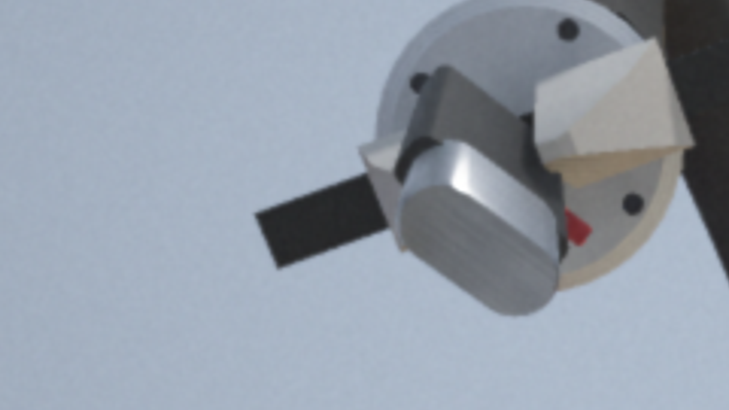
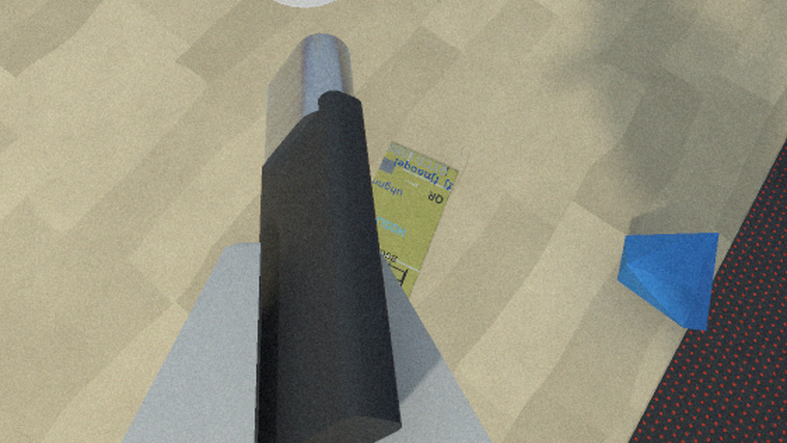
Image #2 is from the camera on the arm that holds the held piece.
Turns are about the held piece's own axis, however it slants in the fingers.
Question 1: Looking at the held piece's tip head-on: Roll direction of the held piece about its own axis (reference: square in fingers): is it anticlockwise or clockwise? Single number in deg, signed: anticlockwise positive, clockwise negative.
31
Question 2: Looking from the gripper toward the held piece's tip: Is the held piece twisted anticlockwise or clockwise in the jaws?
Clockwise
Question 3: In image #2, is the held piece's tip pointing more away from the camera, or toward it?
Away
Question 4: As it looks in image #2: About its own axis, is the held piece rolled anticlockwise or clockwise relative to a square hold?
Clockwise
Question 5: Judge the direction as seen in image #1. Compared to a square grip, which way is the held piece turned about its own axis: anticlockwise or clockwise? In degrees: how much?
31° anticlockwise
